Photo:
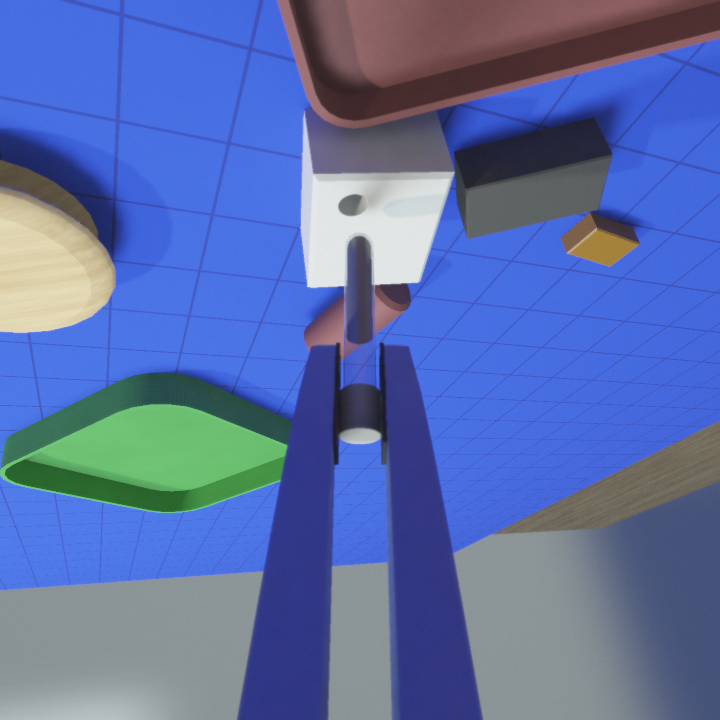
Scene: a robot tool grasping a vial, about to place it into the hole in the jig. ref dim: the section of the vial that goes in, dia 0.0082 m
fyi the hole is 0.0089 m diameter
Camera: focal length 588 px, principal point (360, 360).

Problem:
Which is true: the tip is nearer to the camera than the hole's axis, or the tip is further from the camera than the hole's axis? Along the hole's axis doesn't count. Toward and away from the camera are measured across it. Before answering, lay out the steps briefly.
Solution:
Tip at (359, 236), hole at (353, 205)
Gap along the axis ≈ 8.8 mm
Pushed straight in, it lands at (355, 213)
Its miss has a component of 8.2 px further from the camera
Scale that way ≈ 2.43 px/mm
Offset = 8.2 / 2.43 = 3.4 mm
So: Further
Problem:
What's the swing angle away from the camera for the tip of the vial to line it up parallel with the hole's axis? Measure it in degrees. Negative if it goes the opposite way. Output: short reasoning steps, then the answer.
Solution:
If it were straight, the vial would be seen about 49° from end-on
It's seen about 49° from end-on
Its rear end leans 49 - 49 = 0°
So: 0
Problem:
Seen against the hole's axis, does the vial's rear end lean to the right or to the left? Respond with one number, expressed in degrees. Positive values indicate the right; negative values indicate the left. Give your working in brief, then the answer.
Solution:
Tip at (359, 236)
50 mm back along its center line: (359, 393)
If it were straight, that would be at (387, 391)
The difference has a component of 27.2 px to the left
At about 4.08 px/mm, that's 27.2 / 4.08 = 6.7 mm
Its rear end leans asin(6.7 / 50) = 8° that way, so its tip points to the right
So: -8
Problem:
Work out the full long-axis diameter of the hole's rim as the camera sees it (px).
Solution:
31
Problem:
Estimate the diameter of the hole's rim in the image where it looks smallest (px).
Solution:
22
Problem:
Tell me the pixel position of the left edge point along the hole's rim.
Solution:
(338, 208)
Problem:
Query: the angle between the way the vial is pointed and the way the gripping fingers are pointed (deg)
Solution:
10
